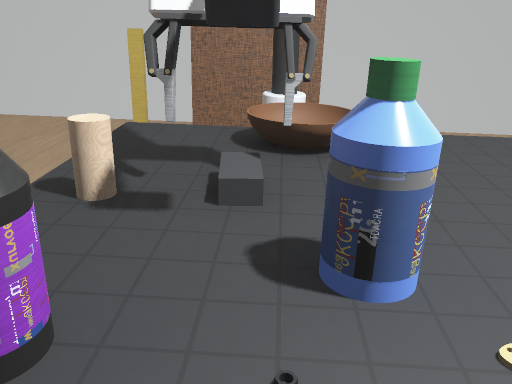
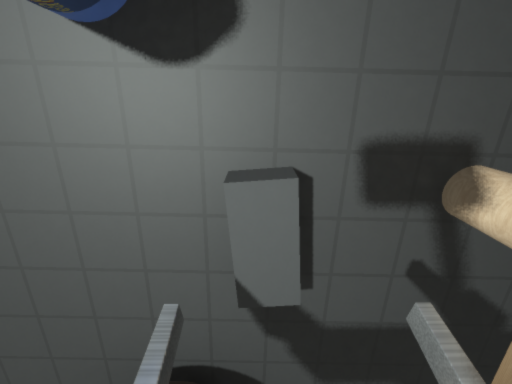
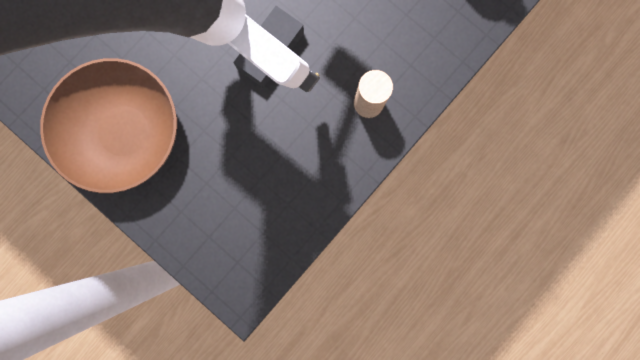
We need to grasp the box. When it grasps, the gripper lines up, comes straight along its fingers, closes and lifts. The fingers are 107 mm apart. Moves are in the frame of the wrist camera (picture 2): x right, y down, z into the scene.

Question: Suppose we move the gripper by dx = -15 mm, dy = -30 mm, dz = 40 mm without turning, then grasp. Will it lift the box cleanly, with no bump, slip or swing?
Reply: Yes.
